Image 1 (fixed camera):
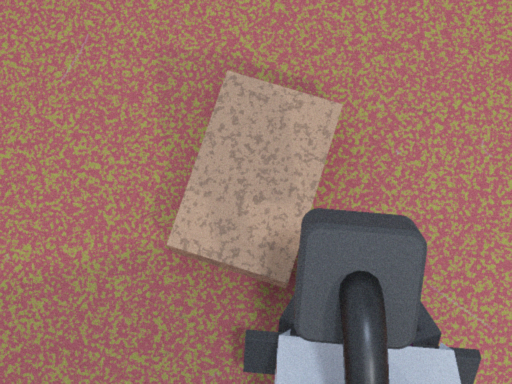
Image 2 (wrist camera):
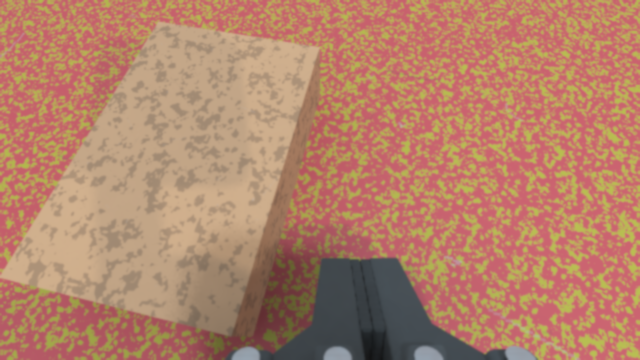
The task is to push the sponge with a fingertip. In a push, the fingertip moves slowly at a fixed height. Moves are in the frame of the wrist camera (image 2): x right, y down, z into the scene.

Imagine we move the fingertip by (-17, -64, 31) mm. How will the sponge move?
It slides, and turns counterclockwise by about 15° (seen from above).

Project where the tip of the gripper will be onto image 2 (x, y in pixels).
(300, 76)

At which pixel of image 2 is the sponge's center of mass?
(201, 163)
